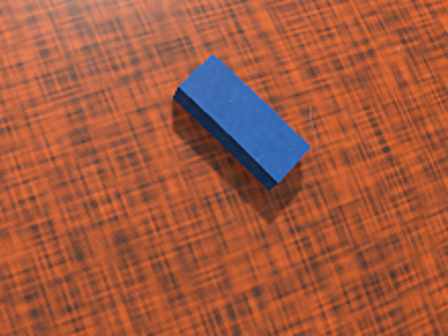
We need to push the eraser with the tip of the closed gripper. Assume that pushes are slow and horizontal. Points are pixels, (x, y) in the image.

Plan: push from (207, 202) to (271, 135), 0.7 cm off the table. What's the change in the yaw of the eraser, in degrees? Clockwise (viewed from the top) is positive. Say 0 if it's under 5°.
-40
